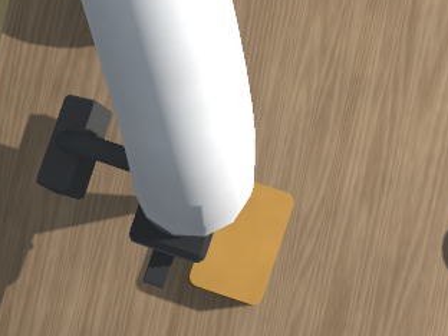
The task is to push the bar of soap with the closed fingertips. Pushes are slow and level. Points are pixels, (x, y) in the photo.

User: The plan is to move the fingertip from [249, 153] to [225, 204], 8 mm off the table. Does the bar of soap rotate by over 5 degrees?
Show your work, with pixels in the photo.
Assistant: In the photo, it goes mostly down.
The center of mass is at [240, 240].
The push's line passes left of the center of mass.
Pushing down, left of the center of mass, turns it counterclockwise.
Answer: Yes.
